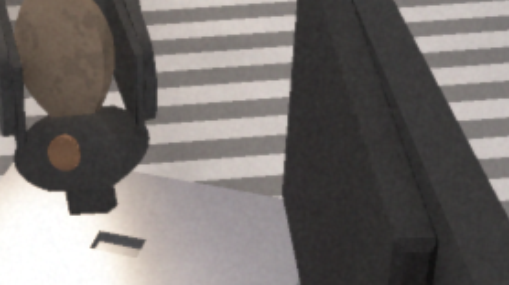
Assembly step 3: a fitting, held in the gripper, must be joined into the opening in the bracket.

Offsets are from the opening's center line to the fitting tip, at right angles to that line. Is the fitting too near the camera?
No
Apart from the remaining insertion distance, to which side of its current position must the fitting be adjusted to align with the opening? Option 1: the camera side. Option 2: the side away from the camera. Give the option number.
1
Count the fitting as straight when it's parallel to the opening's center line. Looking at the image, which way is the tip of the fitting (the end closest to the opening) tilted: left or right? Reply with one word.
right
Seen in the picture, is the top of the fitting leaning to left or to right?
left
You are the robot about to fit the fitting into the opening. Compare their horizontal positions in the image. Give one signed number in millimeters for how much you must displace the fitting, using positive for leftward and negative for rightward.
-4.9 mm
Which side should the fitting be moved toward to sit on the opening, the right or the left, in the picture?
right
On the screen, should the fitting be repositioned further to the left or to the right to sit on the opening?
It should be repositioned further to the right.
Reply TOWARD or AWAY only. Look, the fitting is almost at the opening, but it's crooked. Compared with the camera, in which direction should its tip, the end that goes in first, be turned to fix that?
AWAY
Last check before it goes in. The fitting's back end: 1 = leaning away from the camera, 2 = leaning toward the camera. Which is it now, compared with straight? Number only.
1
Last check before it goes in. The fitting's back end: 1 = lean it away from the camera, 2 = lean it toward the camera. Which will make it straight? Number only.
2
